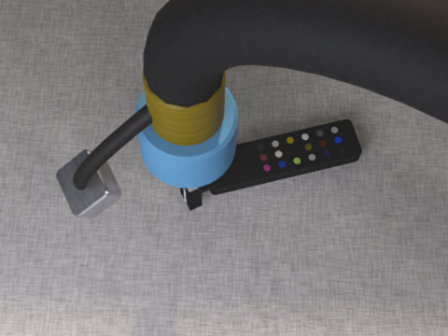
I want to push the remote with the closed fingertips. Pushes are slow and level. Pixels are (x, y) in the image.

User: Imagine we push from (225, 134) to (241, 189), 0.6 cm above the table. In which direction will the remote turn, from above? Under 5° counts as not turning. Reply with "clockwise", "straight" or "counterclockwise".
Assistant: counterclockwise
